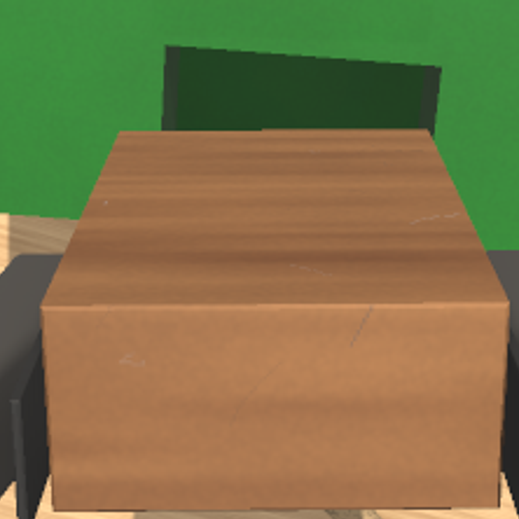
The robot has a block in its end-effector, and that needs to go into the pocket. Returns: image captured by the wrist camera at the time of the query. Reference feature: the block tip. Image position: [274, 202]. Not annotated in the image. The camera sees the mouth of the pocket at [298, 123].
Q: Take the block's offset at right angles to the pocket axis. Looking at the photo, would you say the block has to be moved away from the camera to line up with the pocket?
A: No
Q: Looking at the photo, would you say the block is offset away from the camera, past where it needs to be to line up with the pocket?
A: Yes
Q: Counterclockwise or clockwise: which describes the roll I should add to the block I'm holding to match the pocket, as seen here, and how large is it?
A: Clockwise, 4.5°.
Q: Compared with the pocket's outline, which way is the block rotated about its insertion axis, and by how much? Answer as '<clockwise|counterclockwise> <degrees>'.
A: counterclockwise 4.5
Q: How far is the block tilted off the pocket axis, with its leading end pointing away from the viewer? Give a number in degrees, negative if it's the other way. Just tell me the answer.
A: +3.5
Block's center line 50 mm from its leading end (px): [275, 351]
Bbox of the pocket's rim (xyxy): [159, 44, 442, 199]
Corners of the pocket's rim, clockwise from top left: [165, 44], [442, 66], [426, 199], [159, 178]
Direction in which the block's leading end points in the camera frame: [-0.01, -0.30, 0.95]
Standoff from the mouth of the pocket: 28.8 mm
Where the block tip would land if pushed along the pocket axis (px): [280, 136]
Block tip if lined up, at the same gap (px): [294, 187]
